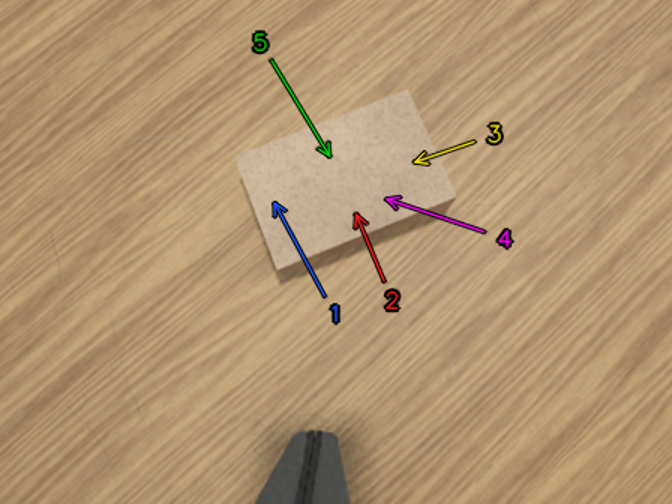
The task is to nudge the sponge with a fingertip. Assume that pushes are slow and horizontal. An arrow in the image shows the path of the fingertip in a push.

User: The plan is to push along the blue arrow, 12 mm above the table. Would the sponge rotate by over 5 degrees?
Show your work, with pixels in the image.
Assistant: The push goes from (324, 296) to (274, 203).
In the image, it goes mostly up.
The center of mass is at (345, 183).
The push's line passes left of the center of mass.
Pushing up, left of the center of mass, turns it clockwise.
Answer: Yes.
